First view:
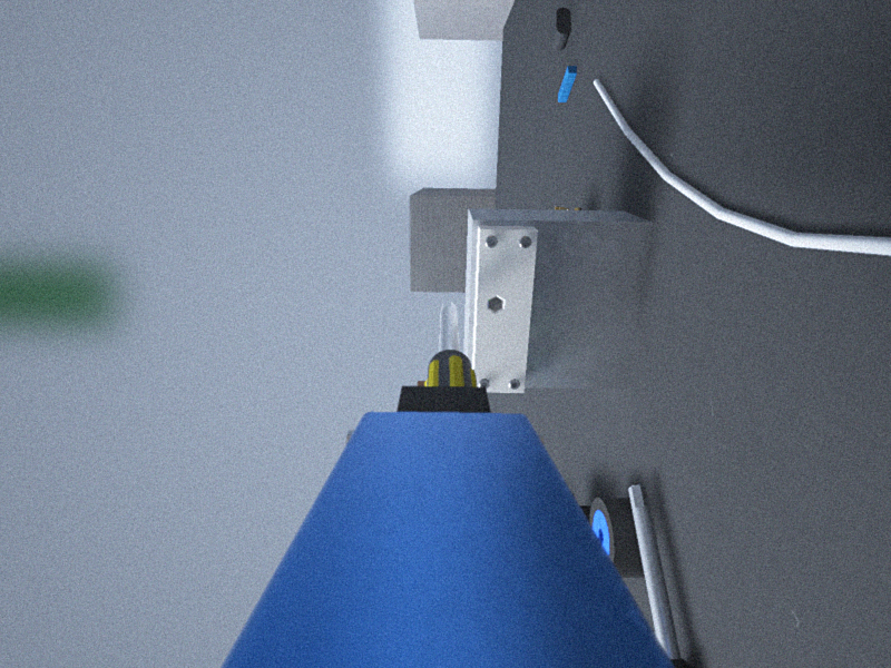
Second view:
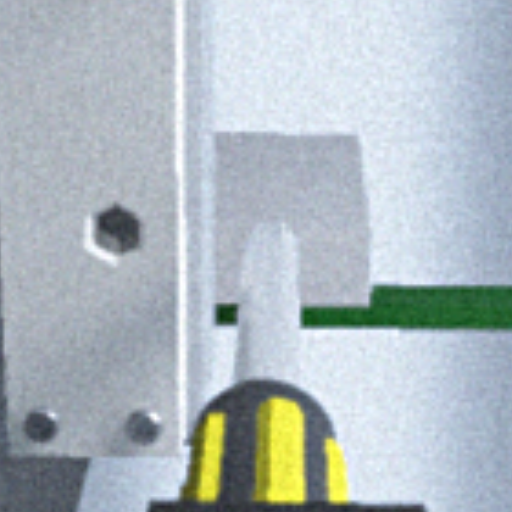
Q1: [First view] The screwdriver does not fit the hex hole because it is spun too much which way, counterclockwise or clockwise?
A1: clockwise

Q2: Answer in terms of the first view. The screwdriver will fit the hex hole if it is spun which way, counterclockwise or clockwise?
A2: counterclockwise

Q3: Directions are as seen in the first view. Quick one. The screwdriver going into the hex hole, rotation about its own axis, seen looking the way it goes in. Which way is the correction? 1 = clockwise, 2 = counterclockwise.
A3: 2

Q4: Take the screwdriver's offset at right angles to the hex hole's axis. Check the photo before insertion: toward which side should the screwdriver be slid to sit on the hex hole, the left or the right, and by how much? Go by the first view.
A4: The right, 23 mm

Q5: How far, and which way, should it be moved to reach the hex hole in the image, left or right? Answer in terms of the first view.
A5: 23 mm right

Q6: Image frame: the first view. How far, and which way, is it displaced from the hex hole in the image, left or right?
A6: 23 mm left
